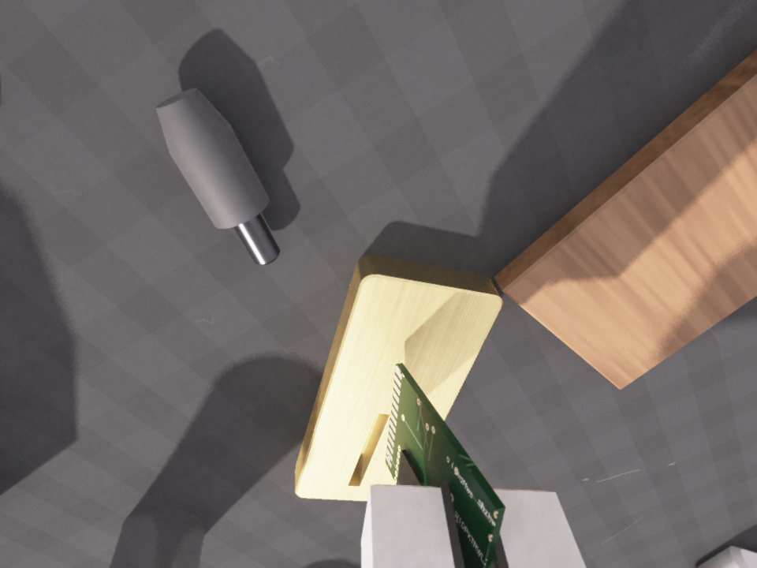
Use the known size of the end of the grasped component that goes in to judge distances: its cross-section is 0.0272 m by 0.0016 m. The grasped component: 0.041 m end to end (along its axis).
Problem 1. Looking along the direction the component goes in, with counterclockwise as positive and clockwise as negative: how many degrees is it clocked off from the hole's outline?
9°
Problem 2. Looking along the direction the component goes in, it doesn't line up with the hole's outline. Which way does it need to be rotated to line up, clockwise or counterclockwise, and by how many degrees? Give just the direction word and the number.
clockwise 9
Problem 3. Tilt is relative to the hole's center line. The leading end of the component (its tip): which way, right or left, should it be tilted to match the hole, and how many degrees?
Right, 13°
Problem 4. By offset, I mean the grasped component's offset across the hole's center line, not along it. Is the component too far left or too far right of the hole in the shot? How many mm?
Right, 7.6 mm
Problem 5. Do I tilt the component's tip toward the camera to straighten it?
Yes.
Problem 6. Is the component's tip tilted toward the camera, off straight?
No.
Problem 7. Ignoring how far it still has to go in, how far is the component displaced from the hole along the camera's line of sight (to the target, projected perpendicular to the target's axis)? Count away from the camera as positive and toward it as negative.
-19.4 mm
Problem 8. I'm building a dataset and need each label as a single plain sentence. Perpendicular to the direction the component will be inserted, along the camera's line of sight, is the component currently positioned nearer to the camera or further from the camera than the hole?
It is positioned nearer to the camera.
